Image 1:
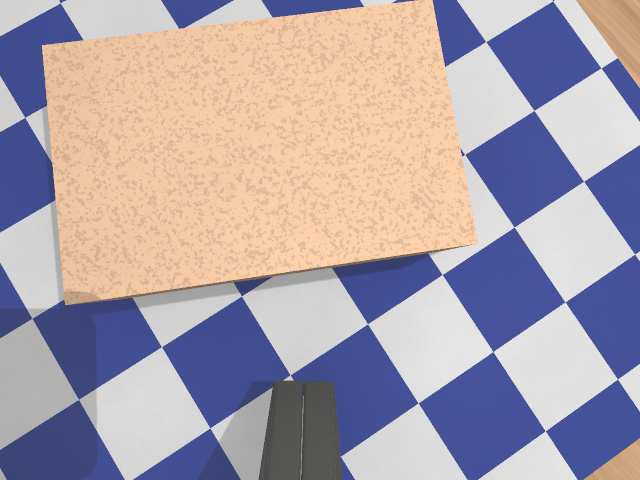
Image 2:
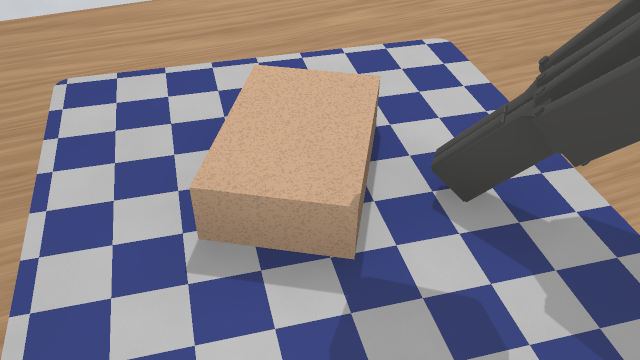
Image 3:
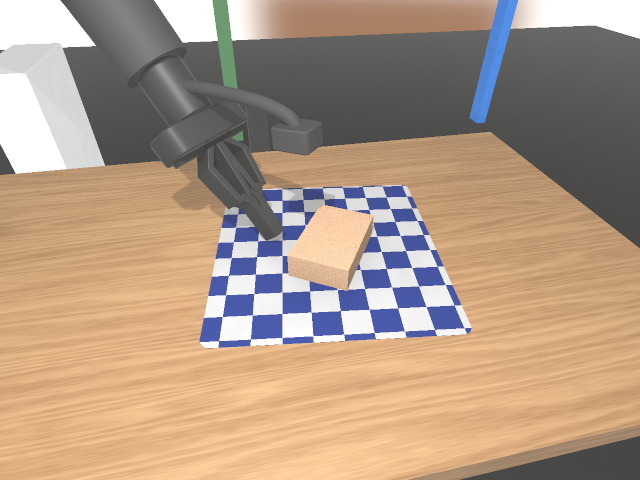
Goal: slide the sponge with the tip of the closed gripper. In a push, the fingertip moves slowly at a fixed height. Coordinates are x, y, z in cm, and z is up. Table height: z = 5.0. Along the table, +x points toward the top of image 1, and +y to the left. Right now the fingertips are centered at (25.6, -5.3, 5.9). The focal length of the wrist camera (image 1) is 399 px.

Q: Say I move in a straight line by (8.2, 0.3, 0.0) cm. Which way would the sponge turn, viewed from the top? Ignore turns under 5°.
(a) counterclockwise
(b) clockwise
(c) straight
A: a

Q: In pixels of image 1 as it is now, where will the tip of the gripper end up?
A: (293, 137)

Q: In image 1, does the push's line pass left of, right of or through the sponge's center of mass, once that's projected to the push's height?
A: Right of it

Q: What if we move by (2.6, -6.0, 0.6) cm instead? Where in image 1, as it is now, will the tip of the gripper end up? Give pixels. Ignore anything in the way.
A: (510, 319)

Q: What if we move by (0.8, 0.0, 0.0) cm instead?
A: (303, 378)
